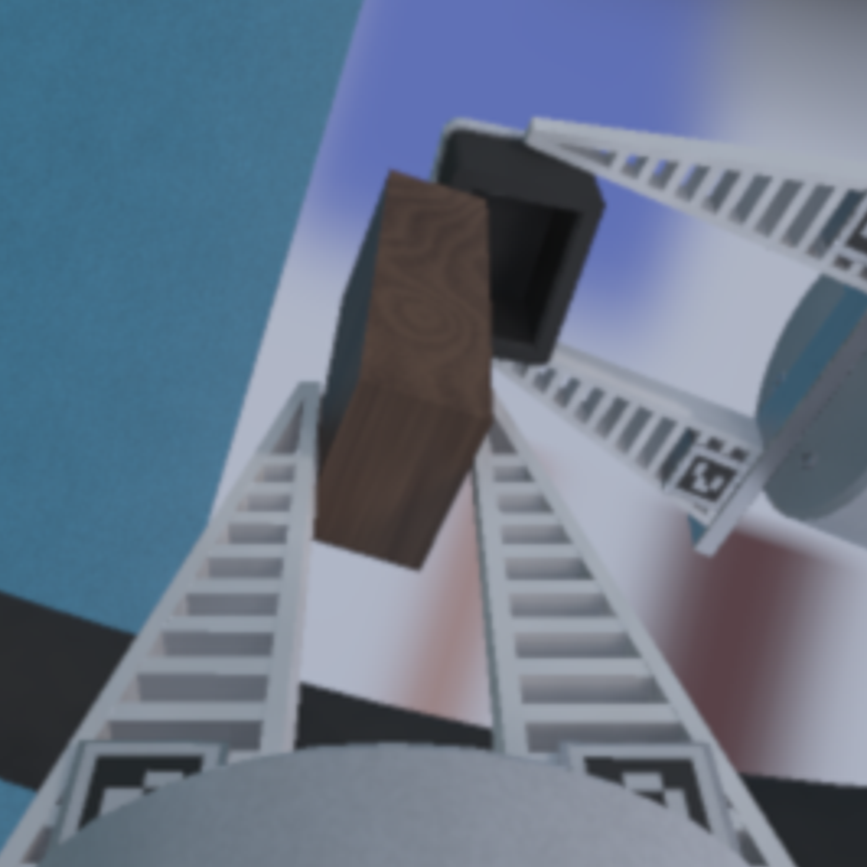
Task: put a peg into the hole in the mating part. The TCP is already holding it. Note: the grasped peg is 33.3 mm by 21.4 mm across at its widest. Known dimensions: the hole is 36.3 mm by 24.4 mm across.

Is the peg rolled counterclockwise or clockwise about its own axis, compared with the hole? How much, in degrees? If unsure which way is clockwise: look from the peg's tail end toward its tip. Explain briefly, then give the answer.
Across its tip, its midline runs from [364, 234] to [458, 265]
Matched to the hole, that would run from [363, 238] to [459, 260]
So it's rolled about 6° clockwise
Answer: Clockwise, 6°
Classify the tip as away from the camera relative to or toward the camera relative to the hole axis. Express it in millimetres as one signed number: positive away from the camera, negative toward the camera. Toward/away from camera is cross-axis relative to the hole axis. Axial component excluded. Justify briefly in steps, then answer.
Tip at [411, 249], hole at [504, 272]
Gap along the axis ≈ 9.9 mm
Pushed straight in, it lands at [411, 228]
Its miss has a component of 53.4 px toward the camera
Scale that way ≈ 3.87 px/mm
Offset = 53.4 / 3.87 = 13.8 mm
Answer: -13.8
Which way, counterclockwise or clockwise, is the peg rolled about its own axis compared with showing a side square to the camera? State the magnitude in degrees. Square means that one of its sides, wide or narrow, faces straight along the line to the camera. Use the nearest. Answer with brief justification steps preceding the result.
Across its tip, its midline runs from [364, 234] to [458, 265]
Square to the camera, that would run from [362, 245] to [461, 254]
So it's rolled about 15° clockwise
Answer: Clockwise, 15°
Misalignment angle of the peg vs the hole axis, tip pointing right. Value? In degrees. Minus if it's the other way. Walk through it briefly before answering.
Tip at [411, 249]
50 mm back along its center line: [399, 386]
If it were straight, that would be at [415, 386]
The difference has a component of 15.7 px left
At about 5.66 px/mm, that's 15.7 / 5.66 = 2.8 mm
Its tail end leans asin(2.8 / 50) = 3° that way, so its tip points right
Answer: 3
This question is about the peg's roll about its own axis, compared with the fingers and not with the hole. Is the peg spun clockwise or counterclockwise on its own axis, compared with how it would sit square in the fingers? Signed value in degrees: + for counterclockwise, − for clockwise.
-19
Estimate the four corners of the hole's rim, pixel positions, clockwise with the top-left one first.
[472, 192], [579, 214], [533, 347], [433, 328]
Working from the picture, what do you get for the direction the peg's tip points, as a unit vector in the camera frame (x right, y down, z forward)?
[0.06, -0.49, 0.87]
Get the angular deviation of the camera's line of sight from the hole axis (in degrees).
30°
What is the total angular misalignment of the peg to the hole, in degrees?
3°
